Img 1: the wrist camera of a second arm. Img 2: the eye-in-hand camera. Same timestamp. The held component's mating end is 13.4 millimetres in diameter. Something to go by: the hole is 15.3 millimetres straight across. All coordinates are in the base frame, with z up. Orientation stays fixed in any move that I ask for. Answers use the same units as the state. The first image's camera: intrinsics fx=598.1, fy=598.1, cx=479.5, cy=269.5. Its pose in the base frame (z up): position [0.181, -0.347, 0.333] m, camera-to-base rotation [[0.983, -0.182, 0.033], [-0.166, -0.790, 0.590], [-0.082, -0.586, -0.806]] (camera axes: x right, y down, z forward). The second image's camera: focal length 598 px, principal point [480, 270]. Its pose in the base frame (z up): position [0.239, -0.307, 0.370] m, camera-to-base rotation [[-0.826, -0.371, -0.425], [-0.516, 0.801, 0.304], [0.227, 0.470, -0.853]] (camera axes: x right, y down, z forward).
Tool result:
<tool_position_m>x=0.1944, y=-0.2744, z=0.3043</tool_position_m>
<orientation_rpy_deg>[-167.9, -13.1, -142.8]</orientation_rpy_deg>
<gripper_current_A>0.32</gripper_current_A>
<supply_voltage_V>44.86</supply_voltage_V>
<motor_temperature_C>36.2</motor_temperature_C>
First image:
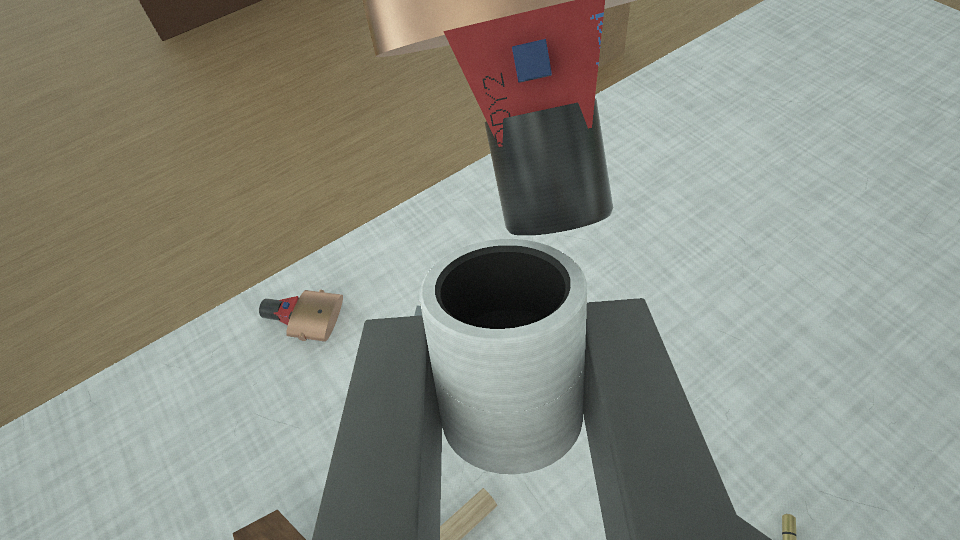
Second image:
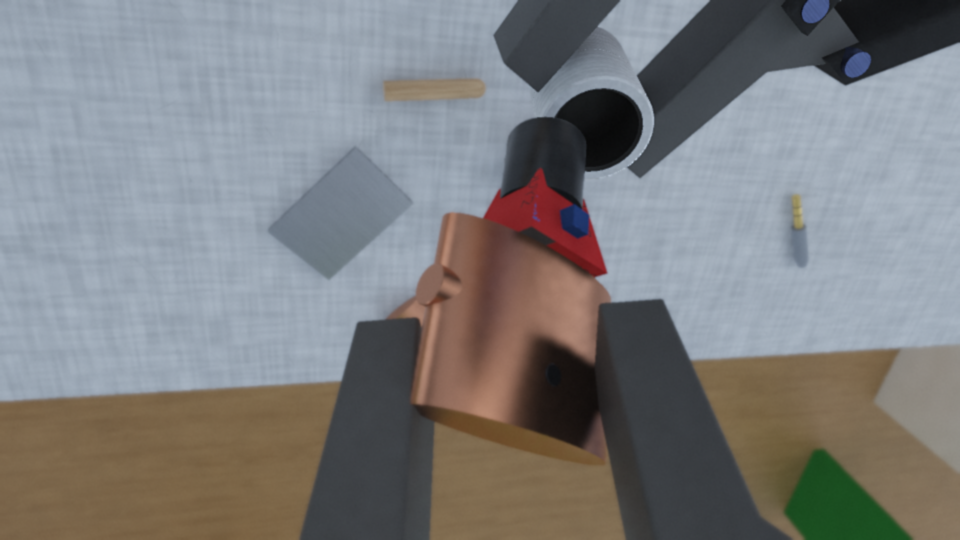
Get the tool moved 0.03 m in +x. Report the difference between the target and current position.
x=0.0300, y=0.0000, z=0.0000
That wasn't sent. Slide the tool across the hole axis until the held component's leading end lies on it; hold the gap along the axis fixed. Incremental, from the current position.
x=-0.0082, y=-0.0042, z=0.0018
